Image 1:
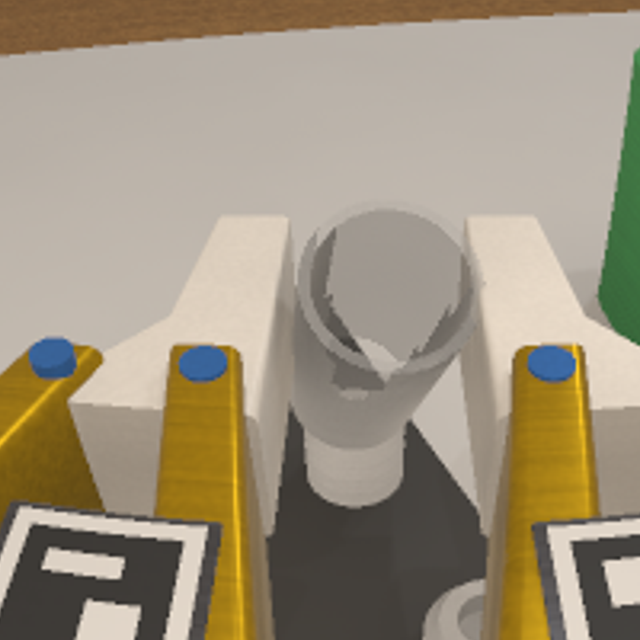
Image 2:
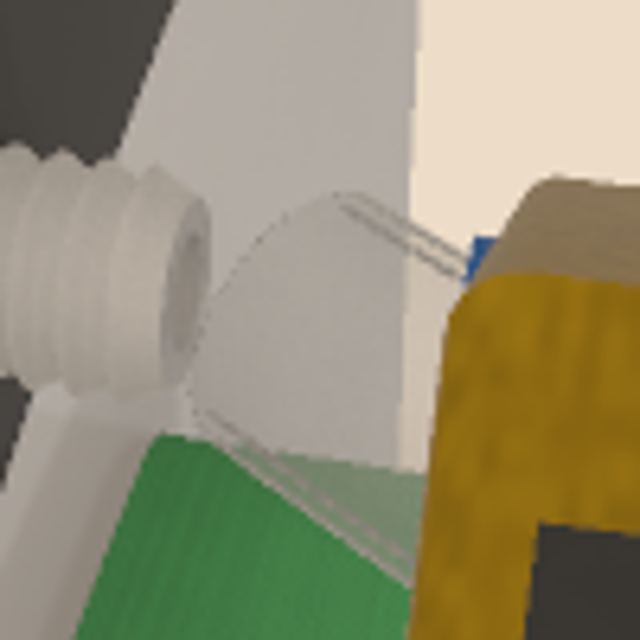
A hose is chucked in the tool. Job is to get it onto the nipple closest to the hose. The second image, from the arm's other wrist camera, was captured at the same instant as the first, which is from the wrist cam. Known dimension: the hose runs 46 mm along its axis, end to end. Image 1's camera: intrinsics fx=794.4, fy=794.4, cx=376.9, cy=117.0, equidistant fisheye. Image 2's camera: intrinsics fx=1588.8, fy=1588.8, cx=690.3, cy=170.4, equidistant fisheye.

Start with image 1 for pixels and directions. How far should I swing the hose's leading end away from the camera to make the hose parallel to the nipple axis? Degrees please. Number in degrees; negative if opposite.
-32
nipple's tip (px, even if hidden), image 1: (353, 416)
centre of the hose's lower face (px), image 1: (352, 388)
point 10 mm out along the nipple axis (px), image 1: (352, 373)
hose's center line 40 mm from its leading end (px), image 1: (385, 302)
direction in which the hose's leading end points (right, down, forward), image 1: [-0.12, 0.55, 0.82]
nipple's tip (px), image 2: (187, 292)
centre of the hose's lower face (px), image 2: (294, 321)
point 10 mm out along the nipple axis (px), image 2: (325, 312)
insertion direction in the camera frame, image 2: [-0.99, -0.13, -0.07]
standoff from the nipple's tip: 8.2 mm
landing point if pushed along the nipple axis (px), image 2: (180, 304)
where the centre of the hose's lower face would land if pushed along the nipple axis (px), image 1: (353, 423)
